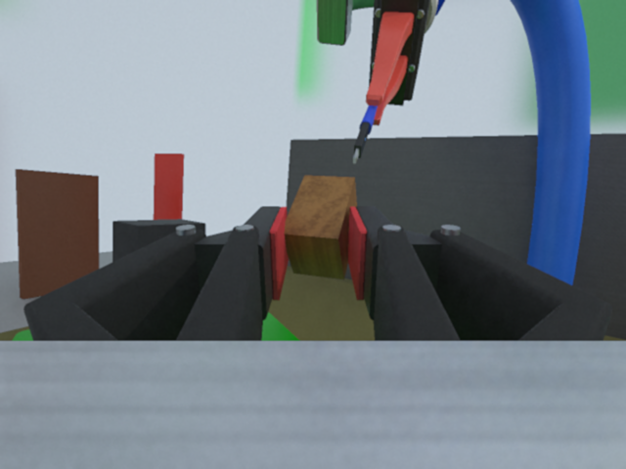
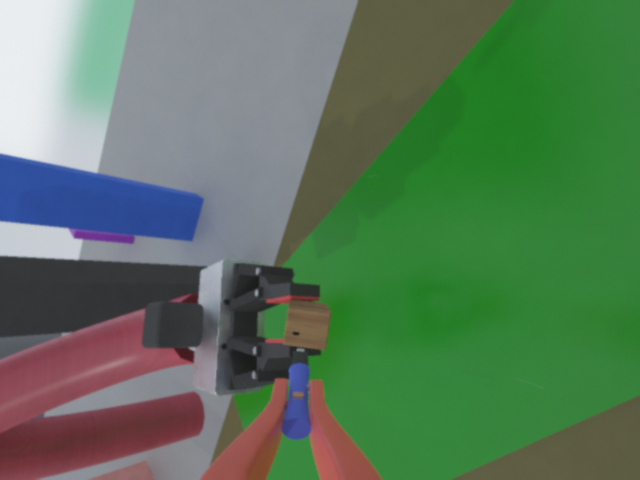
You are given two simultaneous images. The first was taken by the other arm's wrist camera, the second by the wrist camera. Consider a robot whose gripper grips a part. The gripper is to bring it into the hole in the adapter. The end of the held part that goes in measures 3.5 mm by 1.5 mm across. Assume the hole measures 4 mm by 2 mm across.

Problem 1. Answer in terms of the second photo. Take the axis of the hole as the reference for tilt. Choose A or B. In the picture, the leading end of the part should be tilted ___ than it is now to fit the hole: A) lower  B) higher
A
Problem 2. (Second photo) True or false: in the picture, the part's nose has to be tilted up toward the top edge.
False
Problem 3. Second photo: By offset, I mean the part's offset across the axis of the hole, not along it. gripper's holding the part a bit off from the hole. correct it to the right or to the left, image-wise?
to the left
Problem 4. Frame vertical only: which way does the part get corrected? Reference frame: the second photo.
Toward the top
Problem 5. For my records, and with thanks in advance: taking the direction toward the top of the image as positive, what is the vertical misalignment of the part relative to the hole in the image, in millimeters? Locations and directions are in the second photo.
-2.6 mm
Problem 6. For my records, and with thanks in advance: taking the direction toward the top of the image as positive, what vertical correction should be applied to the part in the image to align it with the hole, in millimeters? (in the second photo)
+2.6 mm
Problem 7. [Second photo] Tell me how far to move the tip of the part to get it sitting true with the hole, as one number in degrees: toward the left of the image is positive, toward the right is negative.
2°
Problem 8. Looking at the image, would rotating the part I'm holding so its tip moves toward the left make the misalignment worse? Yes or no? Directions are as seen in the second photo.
No
